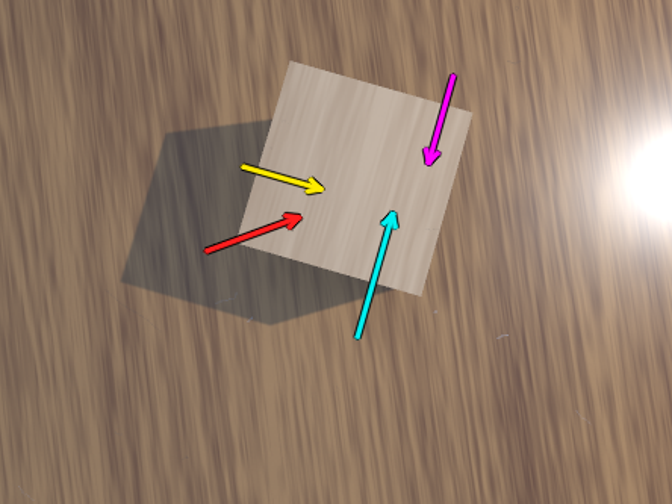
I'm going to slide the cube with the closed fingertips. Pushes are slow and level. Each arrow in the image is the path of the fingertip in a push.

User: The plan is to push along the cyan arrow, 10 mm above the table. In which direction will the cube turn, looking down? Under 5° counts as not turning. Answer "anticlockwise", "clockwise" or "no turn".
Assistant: anticlockwise

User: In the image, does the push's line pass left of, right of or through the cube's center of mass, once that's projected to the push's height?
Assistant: Right of it

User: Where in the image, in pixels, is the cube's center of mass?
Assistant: (355, 190)

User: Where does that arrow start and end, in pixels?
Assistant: From (357, 337) to (392, 213)
